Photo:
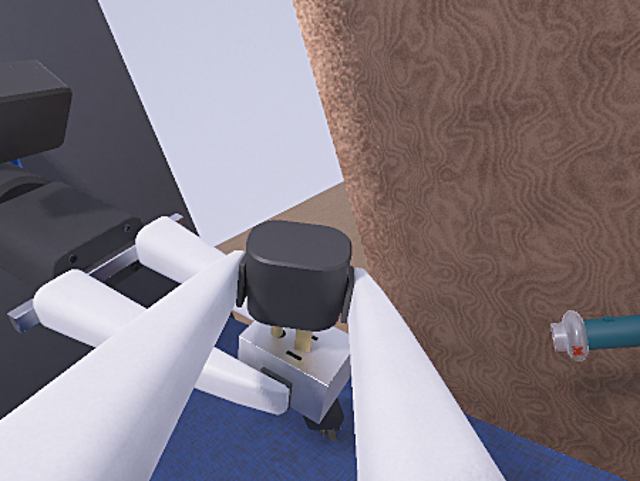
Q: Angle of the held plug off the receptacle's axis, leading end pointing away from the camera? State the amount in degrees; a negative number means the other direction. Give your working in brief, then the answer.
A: If it were straight, the held plug would be seen about 42° from end-on
It's seen about 40° from end-on
Its rear end leans 42 - 40 = 2° closer to the camera, so its leading end points farther from the camera
=> 2
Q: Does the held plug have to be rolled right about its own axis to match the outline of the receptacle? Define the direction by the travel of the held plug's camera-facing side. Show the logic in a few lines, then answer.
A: Across its leading end, its midline runs from (271, 332) to (311, 338)
Matched to the receptacle, that would run from (274, 326) to (308, 344)
So it's rolled about 25° right
=> no
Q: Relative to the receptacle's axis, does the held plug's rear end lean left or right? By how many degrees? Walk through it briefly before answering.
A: Leading end at (291, 335)
30 mm back along its center line: (296, 281)
If it were straight, that would be at (297, 279)
The difference has a component of 1.5 px left
At about 2.78 px/mm, that's 1.5 / 2.78 = 0.5 mm
Its rear end leans asin(0.5 / 30) = 1° that way, so its leading end points right
=> left, 1°
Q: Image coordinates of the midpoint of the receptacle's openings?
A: (291, 339)
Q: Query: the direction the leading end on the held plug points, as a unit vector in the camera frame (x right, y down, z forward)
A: [-0.06, 0.72, 0.69]
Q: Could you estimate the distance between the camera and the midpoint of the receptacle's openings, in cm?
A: 17.9 cm
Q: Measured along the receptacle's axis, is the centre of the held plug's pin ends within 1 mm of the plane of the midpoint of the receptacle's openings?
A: yes
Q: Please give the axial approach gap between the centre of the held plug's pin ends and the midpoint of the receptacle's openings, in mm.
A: 0.4 mm
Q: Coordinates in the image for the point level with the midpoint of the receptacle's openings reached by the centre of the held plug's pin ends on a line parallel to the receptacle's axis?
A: (290, 336)
